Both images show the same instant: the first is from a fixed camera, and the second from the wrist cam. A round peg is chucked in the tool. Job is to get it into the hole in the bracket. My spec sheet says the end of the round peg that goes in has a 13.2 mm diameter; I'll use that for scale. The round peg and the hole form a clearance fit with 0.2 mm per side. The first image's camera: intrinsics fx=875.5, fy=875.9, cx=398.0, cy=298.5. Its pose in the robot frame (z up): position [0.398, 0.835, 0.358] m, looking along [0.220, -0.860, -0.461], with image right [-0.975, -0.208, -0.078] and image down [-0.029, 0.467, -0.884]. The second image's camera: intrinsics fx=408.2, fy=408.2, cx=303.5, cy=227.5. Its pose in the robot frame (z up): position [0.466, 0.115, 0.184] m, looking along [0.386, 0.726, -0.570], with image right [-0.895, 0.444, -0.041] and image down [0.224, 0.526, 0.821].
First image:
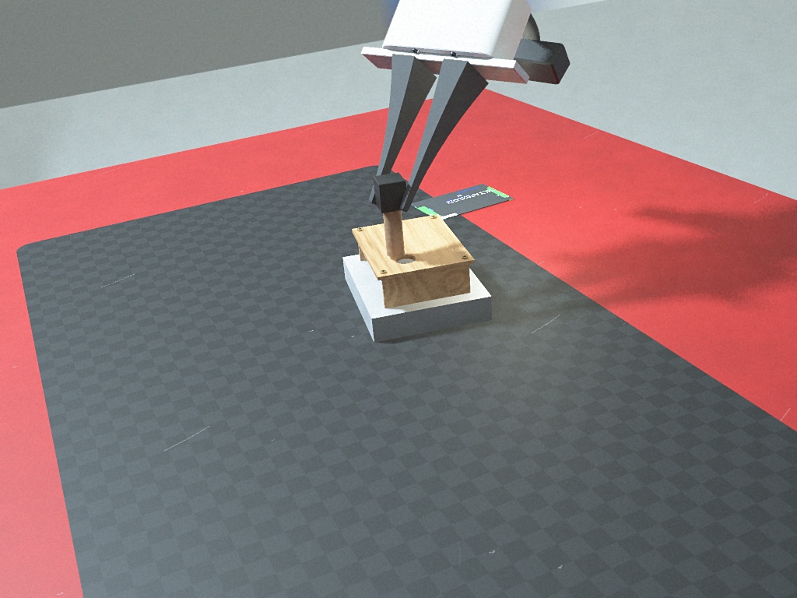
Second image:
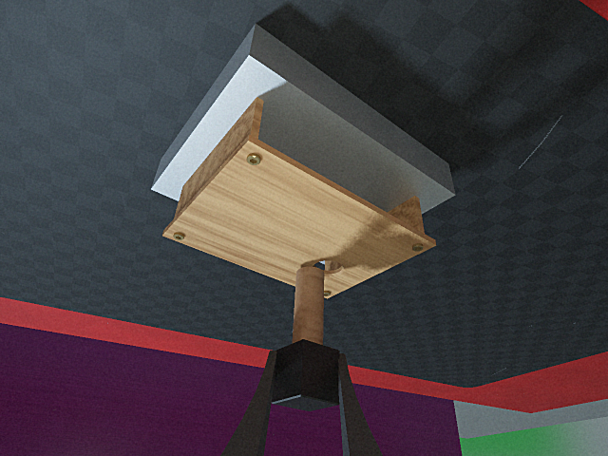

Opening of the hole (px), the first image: (405,259)
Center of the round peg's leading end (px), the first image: (395,253)
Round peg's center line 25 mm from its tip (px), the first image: (393,222)
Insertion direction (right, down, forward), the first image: [0.08, 0.88, 0.46]
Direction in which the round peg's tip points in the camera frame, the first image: [0.08, 0.89, 0.46]
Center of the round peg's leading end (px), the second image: (310,273)
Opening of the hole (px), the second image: (328,268)
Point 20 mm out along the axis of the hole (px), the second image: (327,308)
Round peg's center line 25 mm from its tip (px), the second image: (308,323)
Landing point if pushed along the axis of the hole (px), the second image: (310,268)
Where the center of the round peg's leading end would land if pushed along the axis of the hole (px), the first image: (396,256)
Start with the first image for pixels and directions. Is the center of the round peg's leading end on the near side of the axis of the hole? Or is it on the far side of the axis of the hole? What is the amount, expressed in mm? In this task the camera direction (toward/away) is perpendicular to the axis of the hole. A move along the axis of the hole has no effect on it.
5.4 mm to the far side
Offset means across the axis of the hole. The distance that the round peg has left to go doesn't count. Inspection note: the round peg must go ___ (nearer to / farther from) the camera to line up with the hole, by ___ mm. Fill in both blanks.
Nearer to, 5.4 mm
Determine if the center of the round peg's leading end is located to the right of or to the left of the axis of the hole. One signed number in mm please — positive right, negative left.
-6.6
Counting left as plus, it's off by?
6.6 mm
